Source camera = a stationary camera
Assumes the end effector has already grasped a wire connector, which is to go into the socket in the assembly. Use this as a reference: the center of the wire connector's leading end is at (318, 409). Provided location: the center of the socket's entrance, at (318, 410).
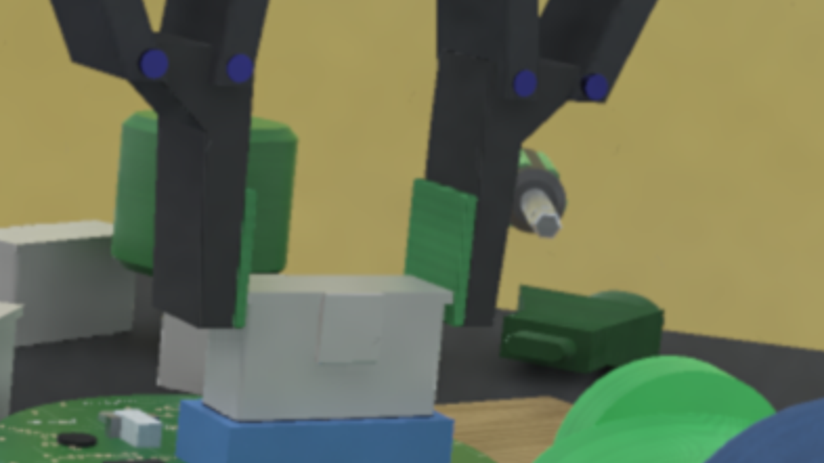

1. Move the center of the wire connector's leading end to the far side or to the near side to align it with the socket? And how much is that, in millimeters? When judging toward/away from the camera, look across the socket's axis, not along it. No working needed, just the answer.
0 mm
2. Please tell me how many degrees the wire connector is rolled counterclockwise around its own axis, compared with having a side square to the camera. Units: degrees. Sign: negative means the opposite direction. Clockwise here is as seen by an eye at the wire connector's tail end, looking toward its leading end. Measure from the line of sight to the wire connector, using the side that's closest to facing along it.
29
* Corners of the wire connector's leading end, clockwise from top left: (199, 402), (395, 397), (435, 416), (236, 422)
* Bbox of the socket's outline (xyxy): [198, 397, 436, 423]
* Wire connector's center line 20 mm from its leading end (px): (330, 297)
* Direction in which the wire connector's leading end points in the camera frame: [-0.11, 0.98, 0.17]
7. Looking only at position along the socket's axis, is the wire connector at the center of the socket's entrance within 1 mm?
Yes
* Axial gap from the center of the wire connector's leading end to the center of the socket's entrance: 0 mm
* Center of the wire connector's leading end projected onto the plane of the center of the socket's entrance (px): (318, 410)
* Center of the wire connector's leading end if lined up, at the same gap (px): (318, 409)
